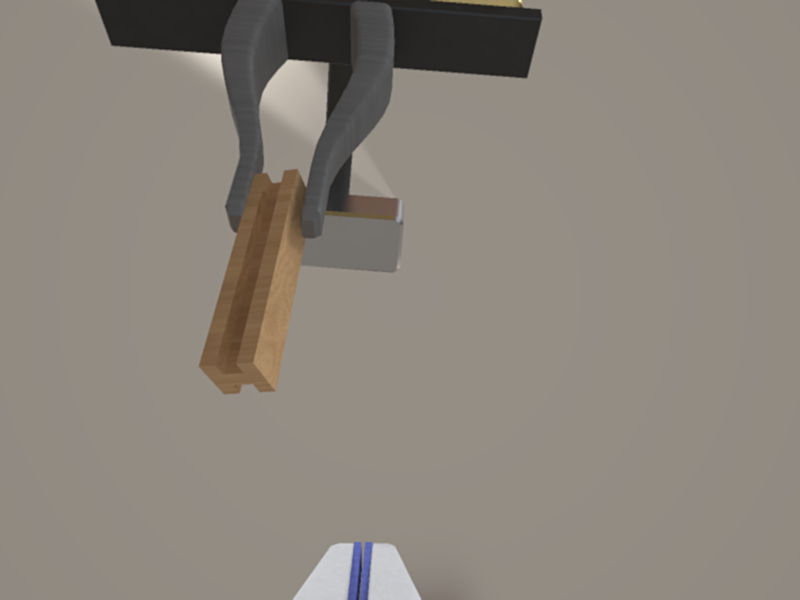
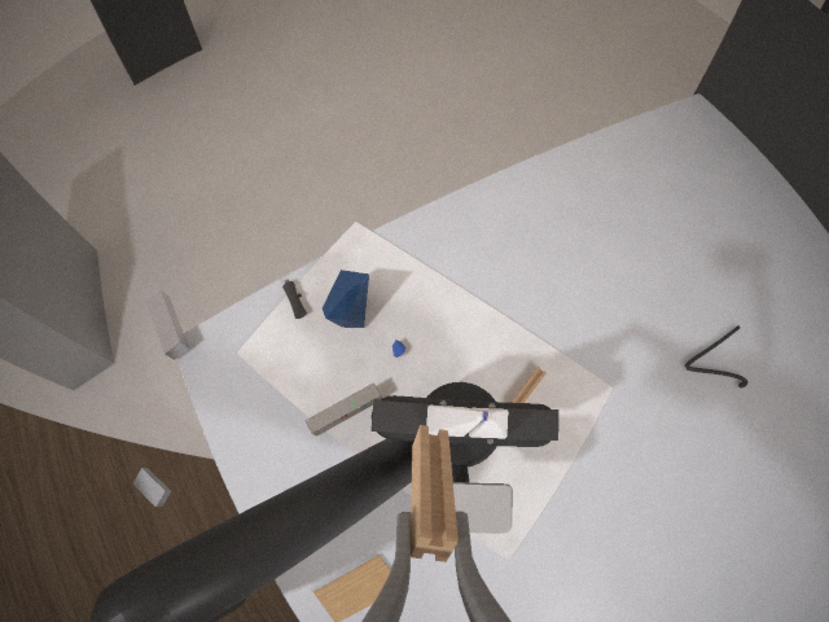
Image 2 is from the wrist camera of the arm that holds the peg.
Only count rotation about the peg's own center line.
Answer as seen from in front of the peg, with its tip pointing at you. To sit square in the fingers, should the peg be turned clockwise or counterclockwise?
Clockwise
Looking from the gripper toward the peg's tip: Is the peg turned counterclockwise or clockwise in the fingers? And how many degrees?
15 deg clockwise
